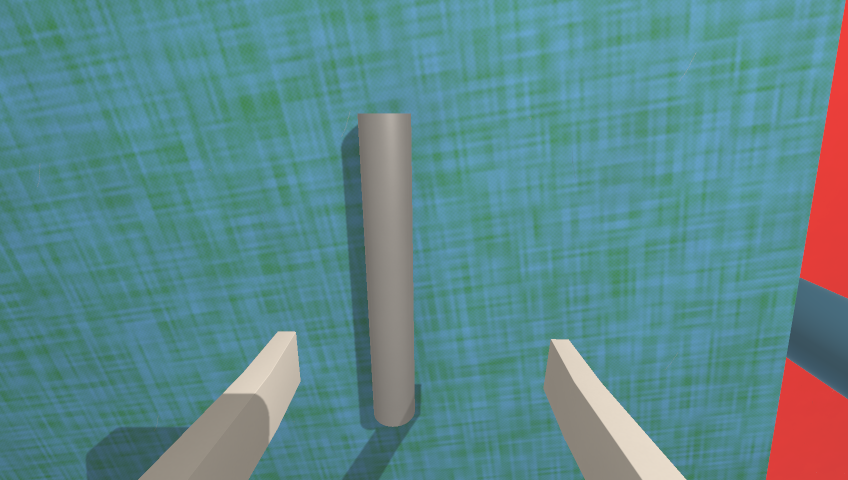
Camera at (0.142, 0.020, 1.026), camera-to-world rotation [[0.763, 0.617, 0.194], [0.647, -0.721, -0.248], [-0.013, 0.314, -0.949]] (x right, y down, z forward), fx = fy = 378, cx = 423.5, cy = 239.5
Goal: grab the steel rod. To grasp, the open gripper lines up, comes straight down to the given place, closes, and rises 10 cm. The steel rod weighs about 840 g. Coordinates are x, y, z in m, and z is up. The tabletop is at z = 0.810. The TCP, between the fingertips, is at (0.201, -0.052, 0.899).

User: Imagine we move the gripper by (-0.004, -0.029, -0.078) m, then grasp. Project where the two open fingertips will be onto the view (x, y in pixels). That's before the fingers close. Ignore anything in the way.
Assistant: (308, 305) and (469, 310)

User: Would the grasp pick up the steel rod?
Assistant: Yes

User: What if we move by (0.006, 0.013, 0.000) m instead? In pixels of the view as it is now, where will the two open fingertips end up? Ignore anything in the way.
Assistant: (328, 345) and (580, 352)

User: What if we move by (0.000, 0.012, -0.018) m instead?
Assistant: (327, 314) and (554, 321)

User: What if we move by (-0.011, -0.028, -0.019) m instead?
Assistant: (258, 356) and (473, 363)

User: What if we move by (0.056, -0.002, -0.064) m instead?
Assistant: (411, 346) and (579, 350)
